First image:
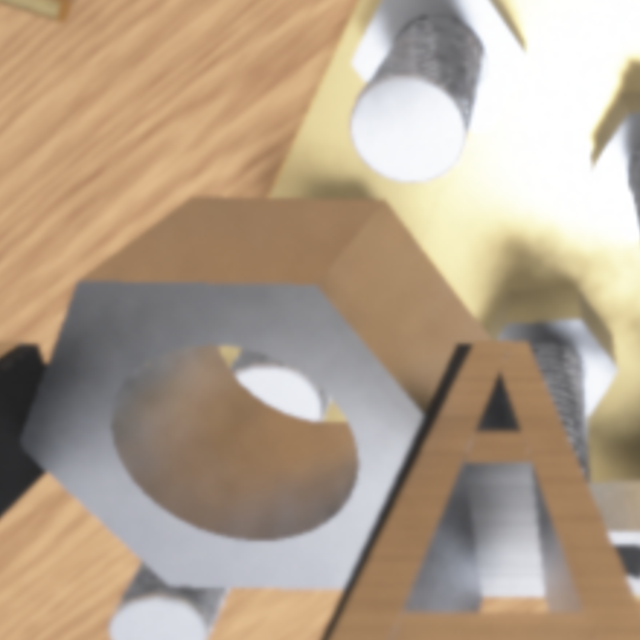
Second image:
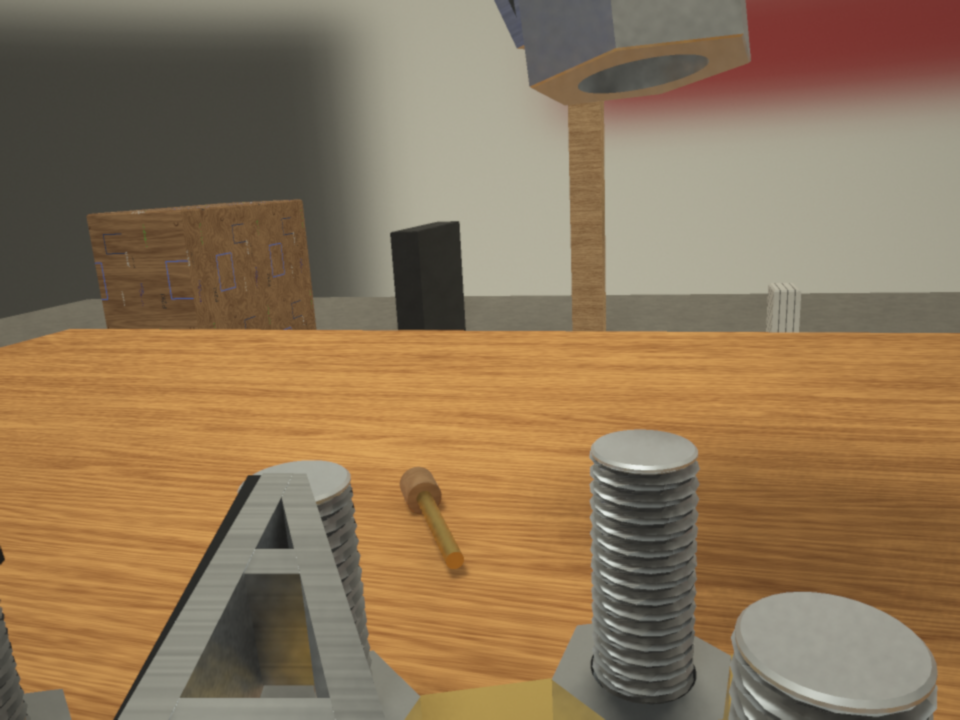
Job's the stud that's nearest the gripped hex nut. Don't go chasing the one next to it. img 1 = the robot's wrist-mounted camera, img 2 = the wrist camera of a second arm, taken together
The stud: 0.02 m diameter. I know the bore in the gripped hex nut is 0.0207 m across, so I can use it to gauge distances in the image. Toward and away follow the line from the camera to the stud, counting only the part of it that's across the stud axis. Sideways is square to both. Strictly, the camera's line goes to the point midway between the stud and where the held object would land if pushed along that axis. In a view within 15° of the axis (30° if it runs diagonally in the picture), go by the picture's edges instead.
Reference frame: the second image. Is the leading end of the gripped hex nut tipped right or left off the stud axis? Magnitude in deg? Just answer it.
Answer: 6° right
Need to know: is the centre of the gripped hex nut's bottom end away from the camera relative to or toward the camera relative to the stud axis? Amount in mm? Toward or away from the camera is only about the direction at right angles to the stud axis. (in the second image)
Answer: 1 mm toward
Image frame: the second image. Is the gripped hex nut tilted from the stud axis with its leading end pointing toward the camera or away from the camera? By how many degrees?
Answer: 6° toward
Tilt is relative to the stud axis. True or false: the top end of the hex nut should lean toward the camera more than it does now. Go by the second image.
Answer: True
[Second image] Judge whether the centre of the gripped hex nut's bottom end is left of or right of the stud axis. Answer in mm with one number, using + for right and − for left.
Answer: -1
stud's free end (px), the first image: [408, 131]
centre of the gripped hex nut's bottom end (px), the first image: [316, 340]
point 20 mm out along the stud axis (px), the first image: [388, 175]
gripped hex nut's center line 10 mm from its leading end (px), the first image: [273, 398]
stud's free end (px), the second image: [643, 446]
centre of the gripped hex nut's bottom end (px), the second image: [642, 75]
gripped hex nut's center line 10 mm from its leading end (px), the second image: [635, 10]
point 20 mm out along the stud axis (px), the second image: [644, 340]
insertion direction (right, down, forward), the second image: [0.05, 0.97, 0.25]
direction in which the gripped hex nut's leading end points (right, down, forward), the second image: [0.14, 0.98, 0.12]
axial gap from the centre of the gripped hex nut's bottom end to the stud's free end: 64 mm
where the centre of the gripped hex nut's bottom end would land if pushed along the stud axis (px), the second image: [640, 447]
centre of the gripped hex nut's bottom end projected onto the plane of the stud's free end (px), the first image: [409, 135]
